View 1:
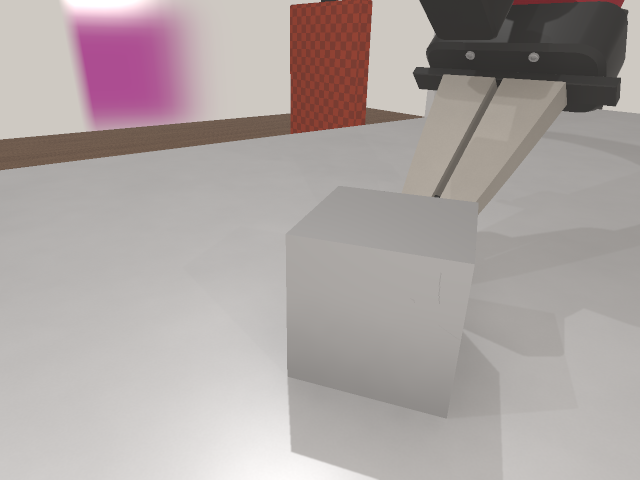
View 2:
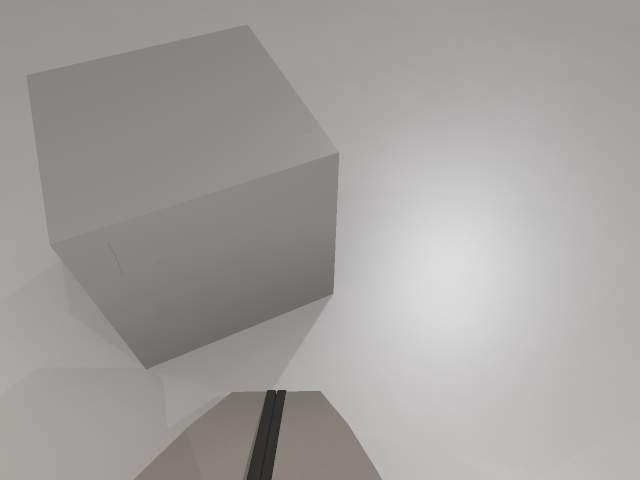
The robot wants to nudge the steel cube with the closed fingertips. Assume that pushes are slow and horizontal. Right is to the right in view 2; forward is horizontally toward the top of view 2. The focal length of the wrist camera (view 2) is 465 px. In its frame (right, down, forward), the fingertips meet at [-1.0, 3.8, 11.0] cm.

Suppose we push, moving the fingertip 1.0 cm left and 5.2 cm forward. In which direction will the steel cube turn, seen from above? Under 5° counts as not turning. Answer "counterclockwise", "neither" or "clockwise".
counterclockwise

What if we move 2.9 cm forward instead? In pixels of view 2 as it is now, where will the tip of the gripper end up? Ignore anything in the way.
[283, 295]
